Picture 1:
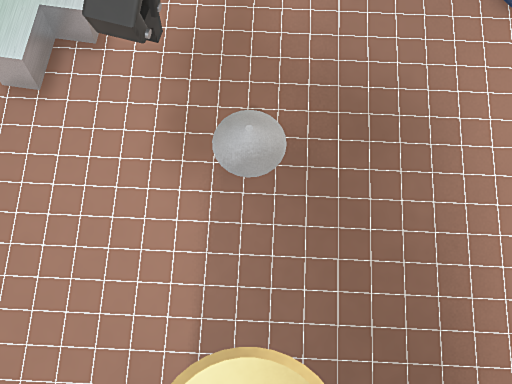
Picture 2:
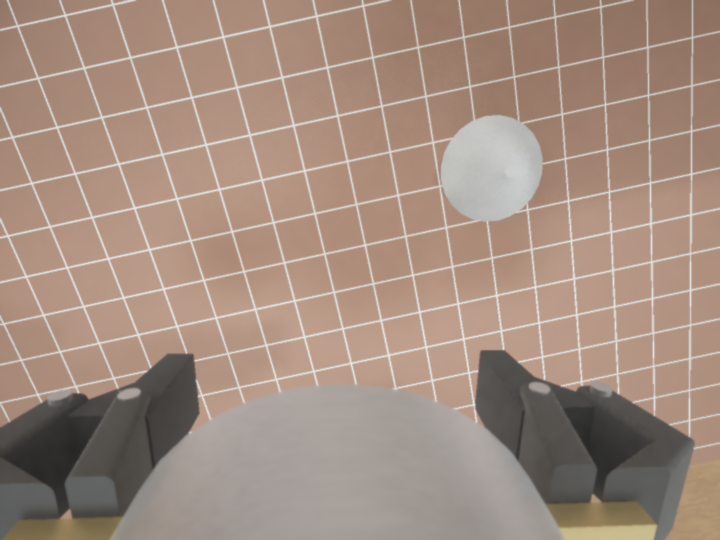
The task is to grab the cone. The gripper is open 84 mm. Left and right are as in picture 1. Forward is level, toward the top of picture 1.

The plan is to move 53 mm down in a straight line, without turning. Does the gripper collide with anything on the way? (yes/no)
no
